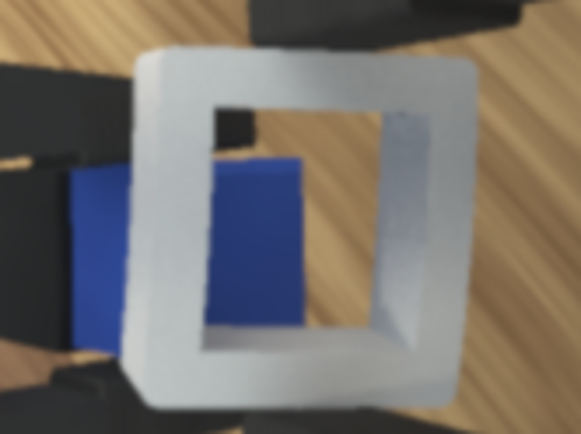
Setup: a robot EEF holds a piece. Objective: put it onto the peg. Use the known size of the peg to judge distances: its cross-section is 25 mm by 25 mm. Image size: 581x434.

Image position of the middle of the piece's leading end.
(280, 219)
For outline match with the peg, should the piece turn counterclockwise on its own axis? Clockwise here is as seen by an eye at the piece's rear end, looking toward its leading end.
yes
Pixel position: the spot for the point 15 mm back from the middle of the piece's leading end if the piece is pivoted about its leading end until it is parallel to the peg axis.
(358, 217)
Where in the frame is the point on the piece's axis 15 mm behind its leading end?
(319, 232)
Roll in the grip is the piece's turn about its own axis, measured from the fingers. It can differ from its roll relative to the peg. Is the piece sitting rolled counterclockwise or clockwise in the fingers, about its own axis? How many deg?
clockwise, 1 degree
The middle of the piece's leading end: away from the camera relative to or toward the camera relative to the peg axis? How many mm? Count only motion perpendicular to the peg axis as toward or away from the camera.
away, 0.3 mm
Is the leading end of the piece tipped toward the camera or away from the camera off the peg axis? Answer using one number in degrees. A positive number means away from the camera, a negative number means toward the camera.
20
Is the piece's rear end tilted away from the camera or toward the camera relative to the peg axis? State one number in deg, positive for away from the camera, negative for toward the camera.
-20
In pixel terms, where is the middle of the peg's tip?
(240, 257)
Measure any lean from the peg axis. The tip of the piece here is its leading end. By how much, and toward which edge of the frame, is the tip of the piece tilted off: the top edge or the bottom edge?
6° toward the top edge
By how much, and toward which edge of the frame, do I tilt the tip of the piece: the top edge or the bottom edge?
6° toward the bottom edge
